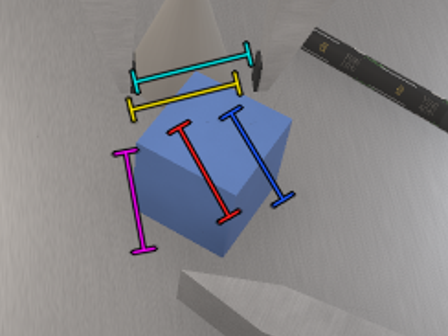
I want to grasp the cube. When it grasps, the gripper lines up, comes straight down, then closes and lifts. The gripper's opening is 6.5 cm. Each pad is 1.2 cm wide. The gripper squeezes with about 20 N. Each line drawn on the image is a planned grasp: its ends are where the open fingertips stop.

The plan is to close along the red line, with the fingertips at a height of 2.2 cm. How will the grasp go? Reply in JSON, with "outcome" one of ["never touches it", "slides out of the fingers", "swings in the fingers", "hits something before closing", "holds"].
{"outcome": "hits something before closing"}
